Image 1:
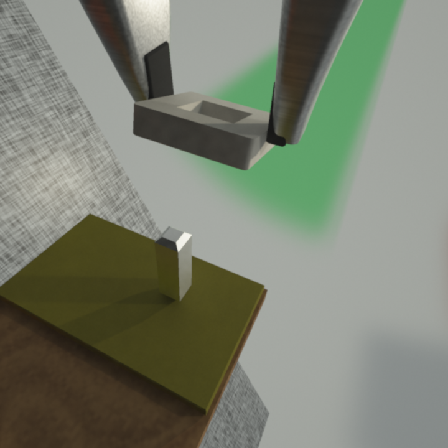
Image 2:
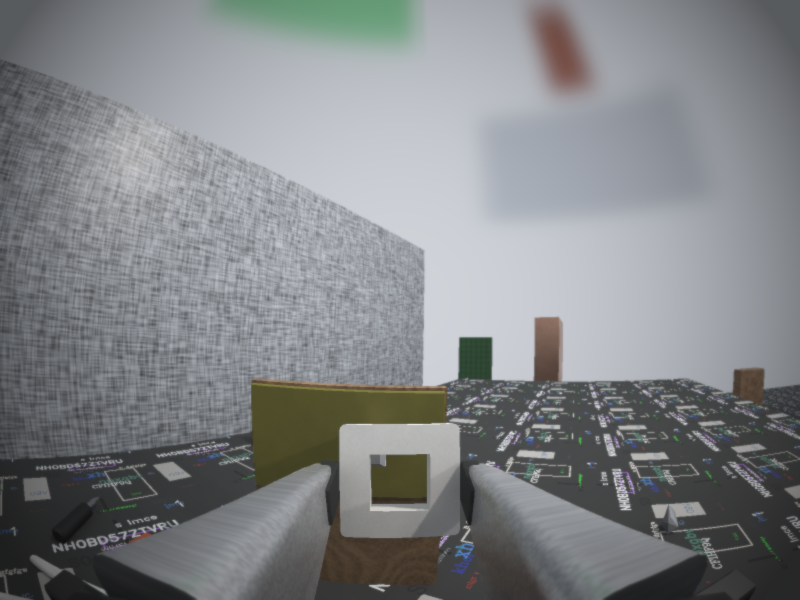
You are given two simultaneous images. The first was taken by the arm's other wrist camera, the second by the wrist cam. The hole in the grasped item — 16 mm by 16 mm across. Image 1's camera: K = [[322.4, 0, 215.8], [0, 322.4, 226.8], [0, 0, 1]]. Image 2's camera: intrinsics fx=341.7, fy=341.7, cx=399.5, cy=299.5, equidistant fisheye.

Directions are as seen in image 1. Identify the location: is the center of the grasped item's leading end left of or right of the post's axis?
Right
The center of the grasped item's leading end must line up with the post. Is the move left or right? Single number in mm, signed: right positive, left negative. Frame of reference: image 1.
-12
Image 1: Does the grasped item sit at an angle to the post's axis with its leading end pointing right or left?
Left
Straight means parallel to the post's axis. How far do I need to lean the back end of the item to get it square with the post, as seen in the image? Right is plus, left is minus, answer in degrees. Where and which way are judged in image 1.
-7°
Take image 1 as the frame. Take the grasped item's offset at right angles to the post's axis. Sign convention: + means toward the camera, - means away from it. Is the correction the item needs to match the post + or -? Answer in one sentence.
The correction is +.
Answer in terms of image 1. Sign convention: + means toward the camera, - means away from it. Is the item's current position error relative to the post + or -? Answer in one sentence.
The error is -.
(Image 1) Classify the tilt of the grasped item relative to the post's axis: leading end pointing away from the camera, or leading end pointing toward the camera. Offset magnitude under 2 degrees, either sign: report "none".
Toward
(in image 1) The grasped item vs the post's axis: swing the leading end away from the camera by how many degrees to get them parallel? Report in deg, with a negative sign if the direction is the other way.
11
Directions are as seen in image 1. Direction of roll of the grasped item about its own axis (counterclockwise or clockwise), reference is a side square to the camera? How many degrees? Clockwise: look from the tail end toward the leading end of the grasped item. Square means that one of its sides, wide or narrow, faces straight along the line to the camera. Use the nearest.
Clockwise, 21 degrees
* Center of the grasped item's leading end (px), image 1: (212, 138)
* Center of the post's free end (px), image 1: (173, 234)
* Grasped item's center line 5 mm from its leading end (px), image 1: (215, 120)
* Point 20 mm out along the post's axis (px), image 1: (171, 189)
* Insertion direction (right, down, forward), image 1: [-0.06, 0.73, 0.69]
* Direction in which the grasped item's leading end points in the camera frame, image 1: [-0.17, 0.83, 0.52]
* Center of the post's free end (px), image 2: (372, 457)
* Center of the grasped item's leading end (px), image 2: (399, 478)
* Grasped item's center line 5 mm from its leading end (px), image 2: (399, 481)
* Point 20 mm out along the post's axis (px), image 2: (369, 476)
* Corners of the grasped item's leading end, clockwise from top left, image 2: (343, 423), (453, 422), (454, 526), (344, 528)
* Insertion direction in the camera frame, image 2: [-0.01, 0.11, 0.99]
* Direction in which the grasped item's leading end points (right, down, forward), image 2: [-0.04, 0.33, 0.94]
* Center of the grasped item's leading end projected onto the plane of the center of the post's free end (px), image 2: (398, 441)
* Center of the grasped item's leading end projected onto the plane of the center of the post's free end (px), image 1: (206, 232)
